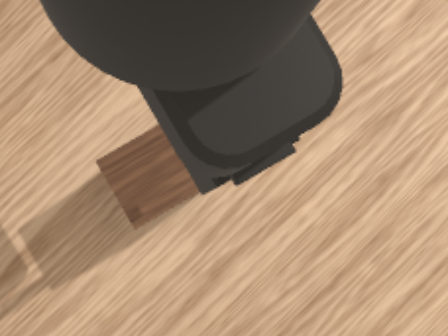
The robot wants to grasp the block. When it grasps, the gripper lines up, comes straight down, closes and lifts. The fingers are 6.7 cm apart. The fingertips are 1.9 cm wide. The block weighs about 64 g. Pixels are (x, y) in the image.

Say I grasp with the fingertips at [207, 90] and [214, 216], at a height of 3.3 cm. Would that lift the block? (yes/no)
no
